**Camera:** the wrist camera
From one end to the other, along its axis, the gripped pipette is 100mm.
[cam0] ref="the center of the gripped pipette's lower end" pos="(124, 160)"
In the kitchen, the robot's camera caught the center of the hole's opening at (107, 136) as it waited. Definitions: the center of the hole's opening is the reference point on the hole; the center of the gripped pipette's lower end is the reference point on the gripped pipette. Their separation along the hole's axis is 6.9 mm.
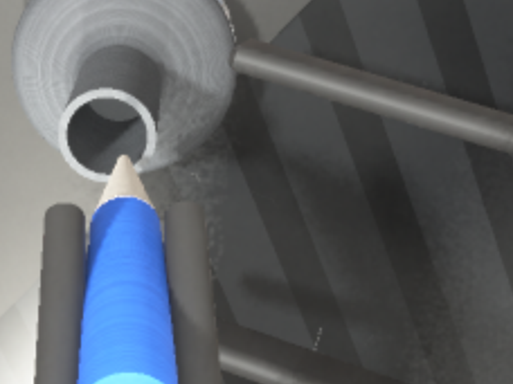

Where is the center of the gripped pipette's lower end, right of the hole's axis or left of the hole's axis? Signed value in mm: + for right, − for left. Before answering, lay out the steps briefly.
Tip at (124, 160), hole at (107, 136)
Gap along the axis ≈ 6.9 mm
Pushed straight in, it lands at (126, 149)
Its miss has a component of 21.3 px right
Scale that way ≈ 4.77 px/mm
Offset = 21.3 / 4.77 = 4.5 mm
=> 4.5
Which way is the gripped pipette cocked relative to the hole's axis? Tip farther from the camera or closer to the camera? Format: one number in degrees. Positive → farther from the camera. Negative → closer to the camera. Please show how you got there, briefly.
If it were straight, the gripped pipette would be seen about 20° from end-on
It's seen about 17° from end-on
Its tail end leans 20 - 17 = 3° closer to the camera, so its tip points farther from the camera
=> 3
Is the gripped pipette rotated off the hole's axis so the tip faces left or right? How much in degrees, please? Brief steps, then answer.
Tip at (124, 160)
50 mm back along its center line: (125, 253)
If it were straight, that would be at (105, 264)
The difference has a component of 17.7 px right
At about 6.33 px/mm, that's 17.7 / 6.33 = 2.8 mm
Its tail end leans asin(2.8 / 50) = 3° that way, so its tip points left
=> 3 deg left
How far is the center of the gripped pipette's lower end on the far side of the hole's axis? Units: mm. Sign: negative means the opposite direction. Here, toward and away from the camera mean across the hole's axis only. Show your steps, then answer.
Tip at (124, 160), hole at (107, 136)
Gap along the axis ≈ 6.9 mm
Pushed straight in, it lands at (126, 149)
Its miss has a component of 8.4 px farther from the camera
Scale that way ≈ 4.51 px/mm
Offset = 8.4 / 4.51 = 1.9 mm
=> 1.9
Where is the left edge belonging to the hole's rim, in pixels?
(67, 127)
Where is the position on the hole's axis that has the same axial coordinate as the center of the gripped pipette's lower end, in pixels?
(104, 147)
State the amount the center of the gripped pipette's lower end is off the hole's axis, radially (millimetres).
4.8
